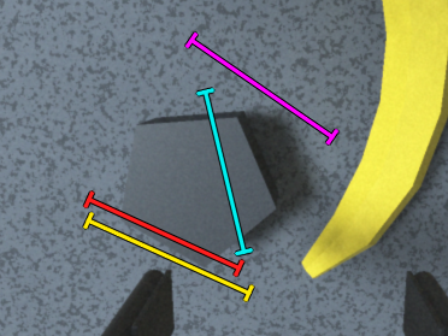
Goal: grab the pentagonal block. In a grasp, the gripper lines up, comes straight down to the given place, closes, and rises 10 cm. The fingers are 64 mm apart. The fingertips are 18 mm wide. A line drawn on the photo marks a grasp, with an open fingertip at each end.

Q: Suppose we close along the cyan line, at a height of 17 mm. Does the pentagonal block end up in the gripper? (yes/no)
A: yes
